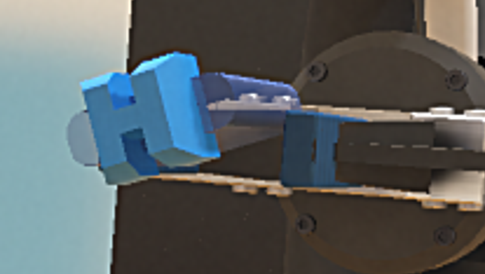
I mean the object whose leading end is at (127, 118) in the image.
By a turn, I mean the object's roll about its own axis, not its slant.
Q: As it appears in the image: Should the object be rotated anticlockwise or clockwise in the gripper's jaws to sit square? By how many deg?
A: clockwise, 20°
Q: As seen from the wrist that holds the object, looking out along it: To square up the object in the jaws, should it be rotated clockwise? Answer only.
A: no
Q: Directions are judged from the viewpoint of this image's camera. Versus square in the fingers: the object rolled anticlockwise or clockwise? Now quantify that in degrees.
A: anticlockwise, 20°
